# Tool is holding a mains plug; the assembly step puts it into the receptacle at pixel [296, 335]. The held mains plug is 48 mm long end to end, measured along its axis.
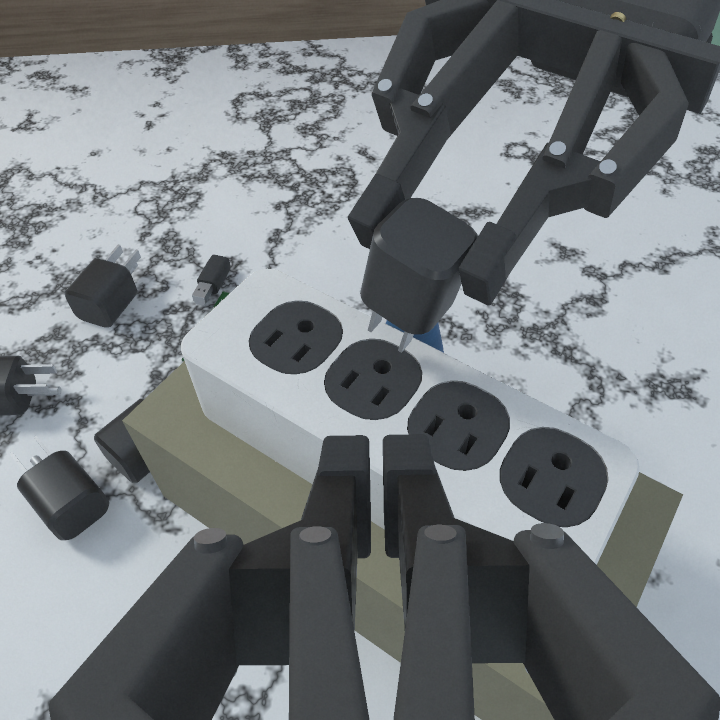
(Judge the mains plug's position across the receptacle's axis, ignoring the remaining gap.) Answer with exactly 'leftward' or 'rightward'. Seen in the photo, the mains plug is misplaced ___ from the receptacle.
rightward

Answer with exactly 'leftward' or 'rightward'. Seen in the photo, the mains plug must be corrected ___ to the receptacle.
leftward

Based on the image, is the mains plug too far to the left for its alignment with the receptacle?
No

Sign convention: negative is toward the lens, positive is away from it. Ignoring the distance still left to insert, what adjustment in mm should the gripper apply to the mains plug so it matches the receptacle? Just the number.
7.2

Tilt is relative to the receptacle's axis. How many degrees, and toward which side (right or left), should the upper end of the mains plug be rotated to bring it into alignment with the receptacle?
8° to the left

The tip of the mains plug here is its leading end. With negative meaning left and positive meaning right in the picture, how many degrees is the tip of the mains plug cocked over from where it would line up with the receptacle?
-8°

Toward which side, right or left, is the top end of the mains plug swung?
right

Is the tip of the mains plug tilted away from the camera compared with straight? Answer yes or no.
yes

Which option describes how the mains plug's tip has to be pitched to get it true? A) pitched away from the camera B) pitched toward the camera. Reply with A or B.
B

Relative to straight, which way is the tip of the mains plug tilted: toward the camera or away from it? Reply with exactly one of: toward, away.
away
